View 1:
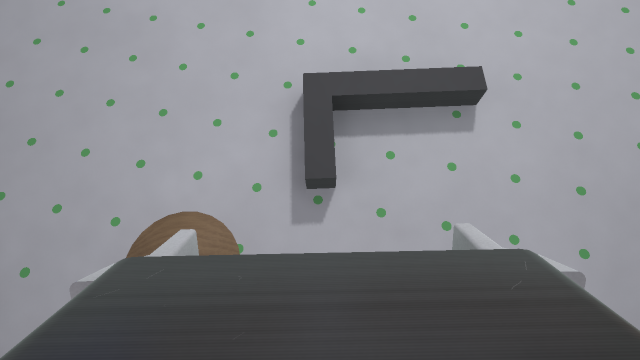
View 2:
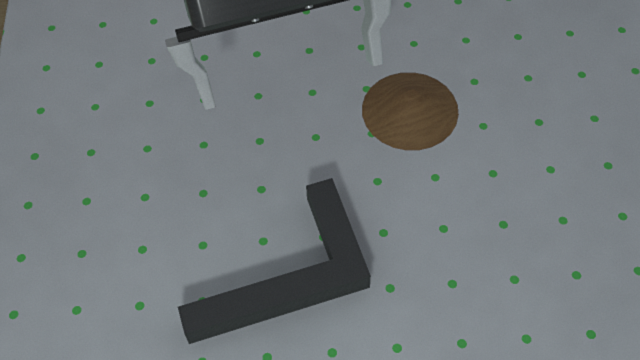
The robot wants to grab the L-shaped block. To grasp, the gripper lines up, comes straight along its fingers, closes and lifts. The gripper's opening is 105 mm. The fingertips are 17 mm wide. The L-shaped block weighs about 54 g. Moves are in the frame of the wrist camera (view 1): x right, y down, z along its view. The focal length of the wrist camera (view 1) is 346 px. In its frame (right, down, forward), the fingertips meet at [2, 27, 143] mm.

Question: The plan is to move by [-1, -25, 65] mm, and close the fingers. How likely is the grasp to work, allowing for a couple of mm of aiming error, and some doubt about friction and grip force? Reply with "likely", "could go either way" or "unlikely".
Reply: could go either way

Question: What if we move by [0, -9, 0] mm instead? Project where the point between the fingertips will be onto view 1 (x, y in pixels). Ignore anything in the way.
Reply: [324, 224]

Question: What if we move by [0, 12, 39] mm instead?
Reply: [323, 254]
